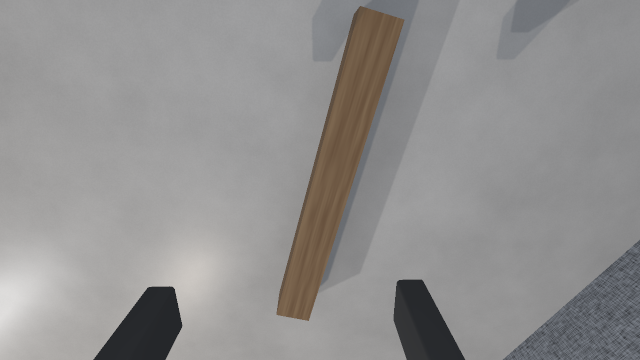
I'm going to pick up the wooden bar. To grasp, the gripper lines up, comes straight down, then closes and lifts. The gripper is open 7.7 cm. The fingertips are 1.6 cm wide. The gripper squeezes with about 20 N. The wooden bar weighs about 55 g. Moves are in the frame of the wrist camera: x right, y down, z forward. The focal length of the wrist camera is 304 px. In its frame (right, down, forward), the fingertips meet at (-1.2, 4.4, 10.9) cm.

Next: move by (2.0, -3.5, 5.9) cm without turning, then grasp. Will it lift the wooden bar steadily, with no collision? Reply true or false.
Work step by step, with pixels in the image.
Open fingertips: (265, 198) and (404, 195)
Their height above the table: 2.7 cm
Way in: clear.
Between the pads: nothing. They close 0.5 cm short of it.
Answer: false
